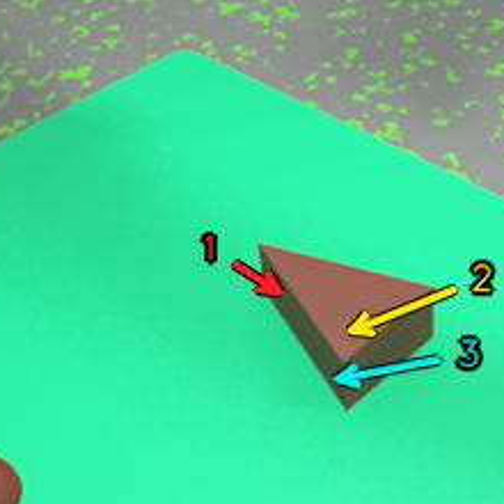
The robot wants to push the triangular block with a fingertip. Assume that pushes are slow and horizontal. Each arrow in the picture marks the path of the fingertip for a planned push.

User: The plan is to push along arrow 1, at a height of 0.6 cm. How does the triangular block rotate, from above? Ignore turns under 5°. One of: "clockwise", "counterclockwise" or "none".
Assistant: none
